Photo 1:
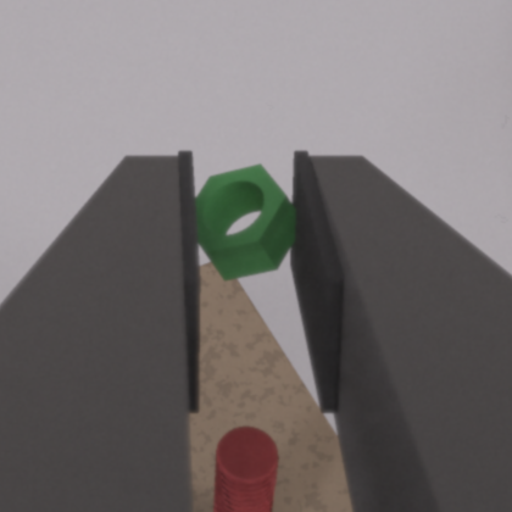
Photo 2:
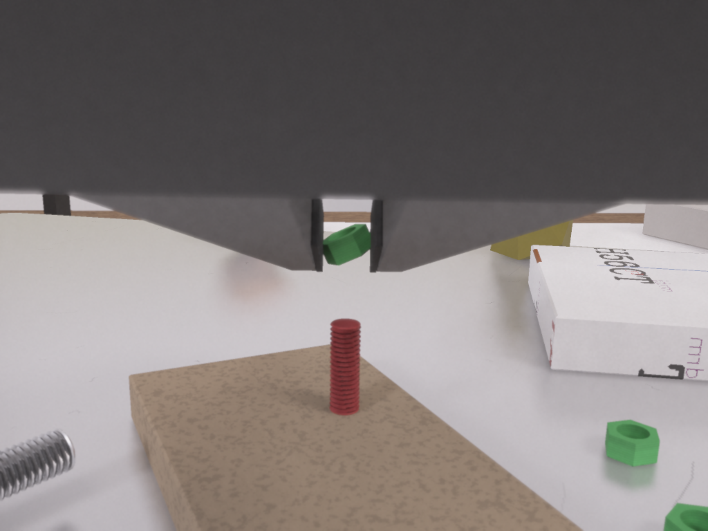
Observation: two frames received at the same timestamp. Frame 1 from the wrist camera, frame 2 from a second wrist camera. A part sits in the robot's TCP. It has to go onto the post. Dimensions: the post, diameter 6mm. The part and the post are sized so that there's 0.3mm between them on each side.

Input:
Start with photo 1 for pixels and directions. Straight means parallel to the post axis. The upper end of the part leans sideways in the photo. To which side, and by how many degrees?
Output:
Left, 25°
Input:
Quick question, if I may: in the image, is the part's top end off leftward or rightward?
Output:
It is off 25° leftward.
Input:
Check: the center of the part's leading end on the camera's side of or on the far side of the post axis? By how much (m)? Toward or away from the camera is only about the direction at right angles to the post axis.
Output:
Far side, 0.019 m
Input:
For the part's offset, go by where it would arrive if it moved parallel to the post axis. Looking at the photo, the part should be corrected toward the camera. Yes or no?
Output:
Yes
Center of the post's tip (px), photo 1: (247, 452)
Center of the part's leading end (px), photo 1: (253, 237)
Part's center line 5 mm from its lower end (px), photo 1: (233, 207)
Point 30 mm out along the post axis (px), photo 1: (265, 250)
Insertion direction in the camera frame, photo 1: [0.00, 0.74, 0.68]
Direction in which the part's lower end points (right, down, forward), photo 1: [0.43, 0.67, 0.61]
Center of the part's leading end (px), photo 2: (351, 255)
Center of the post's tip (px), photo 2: (345, 322)
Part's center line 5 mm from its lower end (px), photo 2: (342, 234)
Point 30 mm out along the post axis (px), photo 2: (348, 165)
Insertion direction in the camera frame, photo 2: [-0.02, 0.97, 0.25]
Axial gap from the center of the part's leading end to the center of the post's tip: 0.009 m
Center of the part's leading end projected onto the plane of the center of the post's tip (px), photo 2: (351, 294)
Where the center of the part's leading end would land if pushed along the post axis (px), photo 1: (249, 291)
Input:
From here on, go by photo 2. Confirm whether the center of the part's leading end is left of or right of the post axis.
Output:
Right
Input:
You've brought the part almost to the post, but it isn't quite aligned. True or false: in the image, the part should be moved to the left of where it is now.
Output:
True
